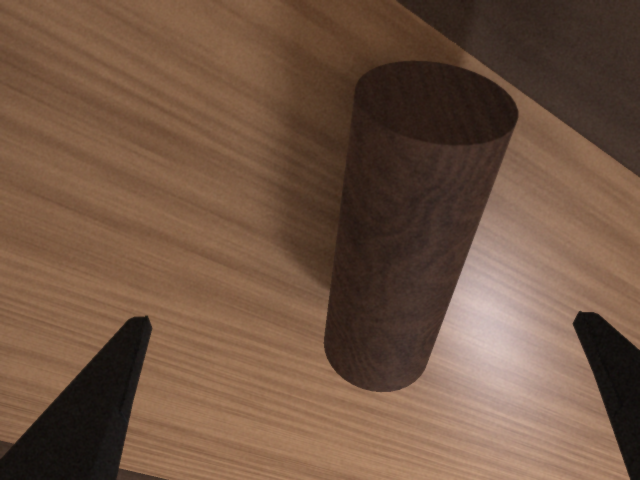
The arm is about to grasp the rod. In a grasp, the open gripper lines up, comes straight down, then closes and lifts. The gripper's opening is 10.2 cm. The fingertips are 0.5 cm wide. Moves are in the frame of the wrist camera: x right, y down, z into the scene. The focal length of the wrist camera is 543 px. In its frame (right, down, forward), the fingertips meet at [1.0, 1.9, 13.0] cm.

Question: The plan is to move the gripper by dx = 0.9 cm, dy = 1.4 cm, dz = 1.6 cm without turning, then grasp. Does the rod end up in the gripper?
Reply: No

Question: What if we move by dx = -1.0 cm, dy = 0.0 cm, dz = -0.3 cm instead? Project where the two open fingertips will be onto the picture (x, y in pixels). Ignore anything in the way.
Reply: [103, 324] and [537, 319]
